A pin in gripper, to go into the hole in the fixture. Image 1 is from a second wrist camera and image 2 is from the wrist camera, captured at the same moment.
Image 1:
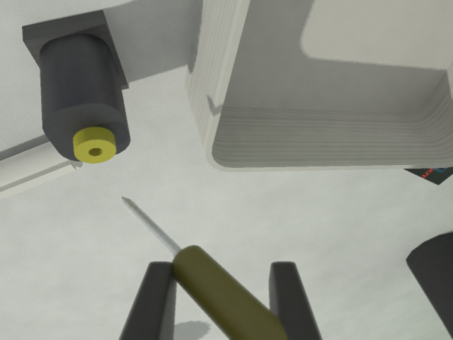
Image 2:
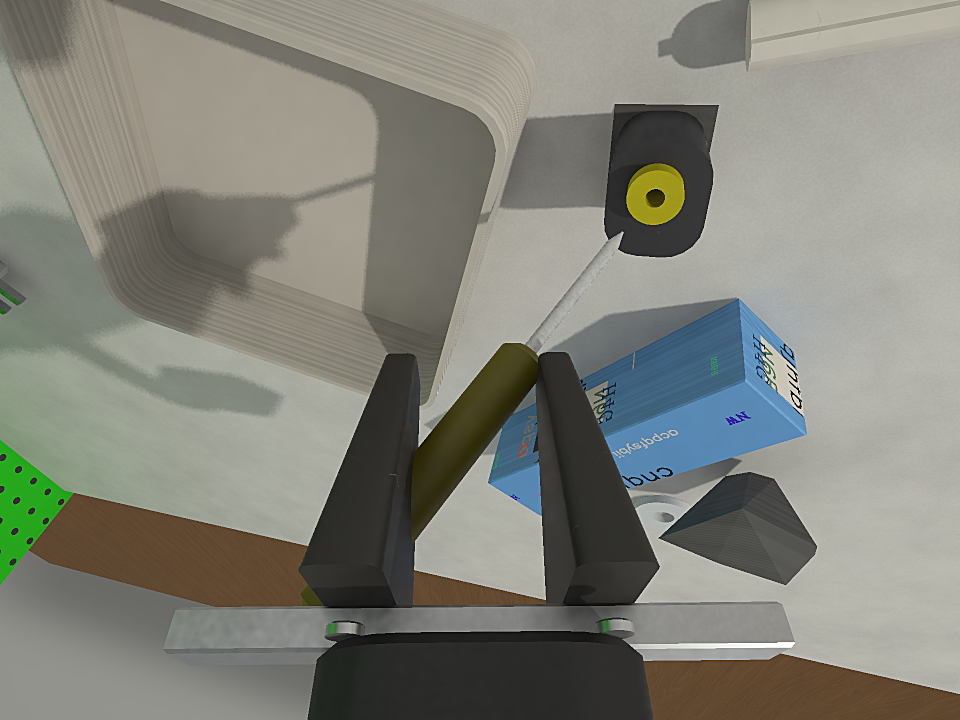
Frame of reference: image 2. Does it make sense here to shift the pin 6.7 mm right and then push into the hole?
No. Swing the pin's tail end 26 degrees right and 24 degrees toward the camera, pivoting on its tip. Then make that move, and slide it straight in.
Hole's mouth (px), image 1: [95, 152]
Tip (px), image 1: [121, 196]
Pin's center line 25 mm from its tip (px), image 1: [159, 234]
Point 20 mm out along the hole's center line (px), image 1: [101, 201]
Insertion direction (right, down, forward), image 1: [-0.26, -0.83, 0.50]
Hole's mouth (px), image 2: [655, 198]
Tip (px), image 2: [622, 232]
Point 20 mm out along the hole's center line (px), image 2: [653, 230]
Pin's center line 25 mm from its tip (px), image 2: [561, 310]
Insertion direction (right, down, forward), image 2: [0.26, -0.58, 0.77]
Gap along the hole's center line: 20.6 mm
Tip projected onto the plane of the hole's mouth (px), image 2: [627, 199]
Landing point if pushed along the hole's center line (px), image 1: [114, 146]
